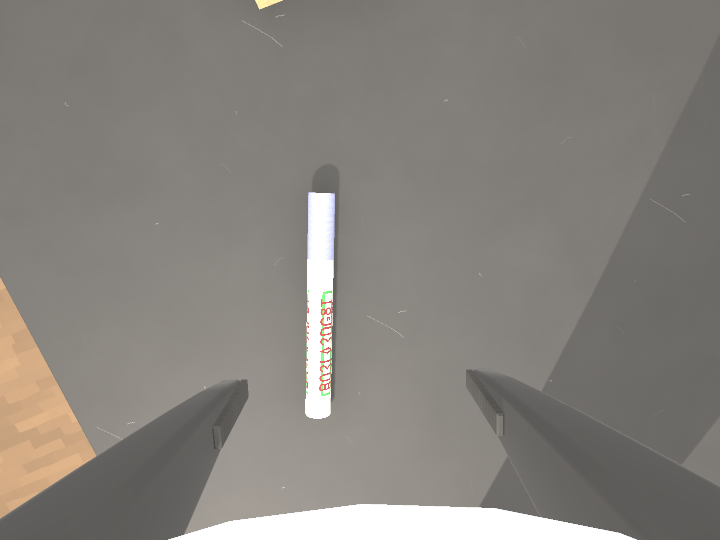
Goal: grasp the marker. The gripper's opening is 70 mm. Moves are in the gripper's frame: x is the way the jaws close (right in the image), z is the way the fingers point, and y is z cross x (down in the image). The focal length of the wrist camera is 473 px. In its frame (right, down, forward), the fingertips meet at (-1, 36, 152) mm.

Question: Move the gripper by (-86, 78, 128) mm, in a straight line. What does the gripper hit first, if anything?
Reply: Nothing
